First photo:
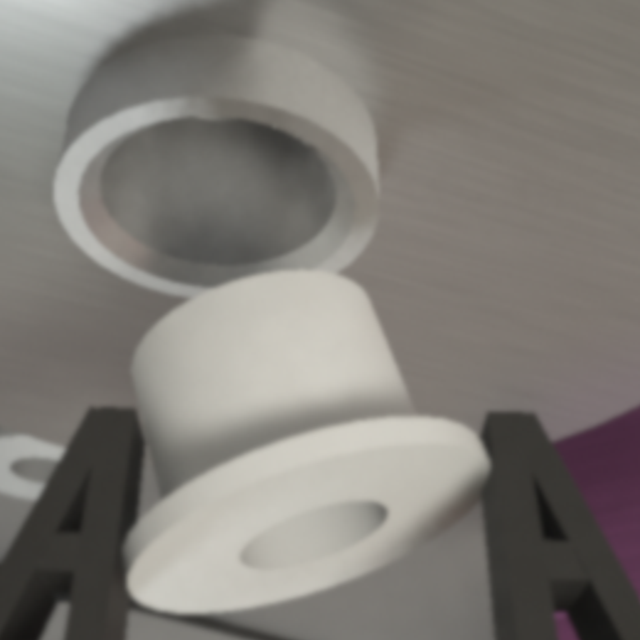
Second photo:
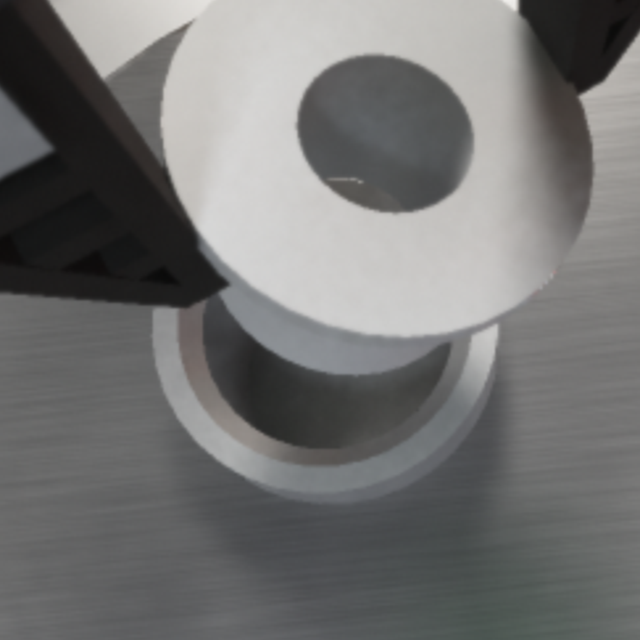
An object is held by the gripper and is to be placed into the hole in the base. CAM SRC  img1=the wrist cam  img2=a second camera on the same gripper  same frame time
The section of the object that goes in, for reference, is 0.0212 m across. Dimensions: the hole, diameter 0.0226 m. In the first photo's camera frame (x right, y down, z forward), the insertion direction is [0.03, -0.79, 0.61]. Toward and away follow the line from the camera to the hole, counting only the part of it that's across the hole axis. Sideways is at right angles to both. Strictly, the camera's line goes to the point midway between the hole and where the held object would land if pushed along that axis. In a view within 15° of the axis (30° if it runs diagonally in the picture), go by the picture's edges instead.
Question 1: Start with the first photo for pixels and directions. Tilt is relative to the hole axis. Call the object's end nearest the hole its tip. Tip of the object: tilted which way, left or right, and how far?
18° to the left

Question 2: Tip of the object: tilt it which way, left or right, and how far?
18° to the right
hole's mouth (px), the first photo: (216, 211)
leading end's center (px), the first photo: (254, 345)
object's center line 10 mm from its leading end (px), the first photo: (287, 450)
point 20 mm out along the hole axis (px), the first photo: (202, 402)
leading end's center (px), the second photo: (346, 245)
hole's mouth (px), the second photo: (325, 318)
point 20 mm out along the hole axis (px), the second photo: (286, 246)
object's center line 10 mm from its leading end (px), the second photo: (368, 184)
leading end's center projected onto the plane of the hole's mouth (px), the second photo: (366, 297)
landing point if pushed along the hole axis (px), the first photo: (259, 213)

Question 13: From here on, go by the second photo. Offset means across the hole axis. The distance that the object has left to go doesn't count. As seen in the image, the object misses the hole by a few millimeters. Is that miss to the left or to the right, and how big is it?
To the right, 4.1 mm

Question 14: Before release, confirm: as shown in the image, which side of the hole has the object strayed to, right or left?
Right
